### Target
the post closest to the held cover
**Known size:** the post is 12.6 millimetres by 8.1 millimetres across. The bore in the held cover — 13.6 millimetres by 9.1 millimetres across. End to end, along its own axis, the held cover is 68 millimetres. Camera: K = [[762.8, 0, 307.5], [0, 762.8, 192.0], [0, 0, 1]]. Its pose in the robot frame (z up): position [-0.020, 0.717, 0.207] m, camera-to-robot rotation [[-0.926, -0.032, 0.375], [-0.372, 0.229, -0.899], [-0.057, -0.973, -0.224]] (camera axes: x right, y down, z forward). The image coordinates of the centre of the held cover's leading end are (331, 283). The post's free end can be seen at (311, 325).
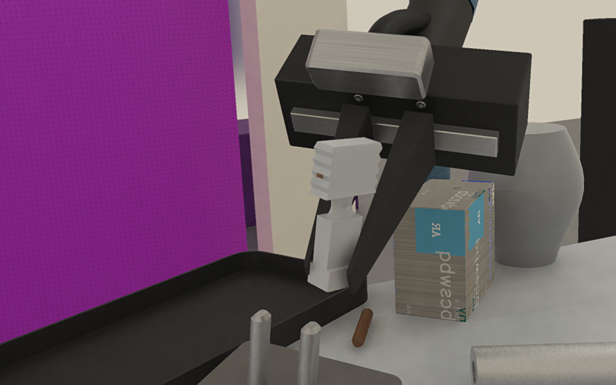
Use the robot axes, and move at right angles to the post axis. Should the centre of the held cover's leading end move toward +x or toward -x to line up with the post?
+x
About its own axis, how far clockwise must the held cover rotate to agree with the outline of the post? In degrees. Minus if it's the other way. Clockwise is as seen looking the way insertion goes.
-26
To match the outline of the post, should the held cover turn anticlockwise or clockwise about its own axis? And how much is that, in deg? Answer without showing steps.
Anticlockwise, 26°
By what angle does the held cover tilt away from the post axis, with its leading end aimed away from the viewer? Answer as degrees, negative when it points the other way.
0
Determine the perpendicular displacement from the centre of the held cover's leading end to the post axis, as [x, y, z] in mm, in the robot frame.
[8.5, -0.5, 1.2]
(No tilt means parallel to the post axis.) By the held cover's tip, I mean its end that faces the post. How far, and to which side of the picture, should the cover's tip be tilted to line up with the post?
2° to the right
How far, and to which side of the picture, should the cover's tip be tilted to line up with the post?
2° to the right
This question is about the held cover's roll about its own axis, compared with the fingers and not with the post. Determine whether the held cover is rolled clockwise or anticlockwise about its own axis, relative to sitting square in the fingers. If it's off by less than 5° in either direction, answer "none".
Clockwise
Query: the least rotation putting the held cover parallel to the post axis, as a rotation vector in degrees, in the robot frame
[-1, 2, 0]
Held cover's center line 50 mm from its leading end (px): (344, 180)
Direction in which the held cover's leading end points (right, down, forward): [-0.11, 0.95, 0.28]
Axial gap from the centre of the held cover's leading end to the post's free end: 23.6 mm
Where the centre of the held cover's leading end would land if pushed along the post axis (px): (327, 329)
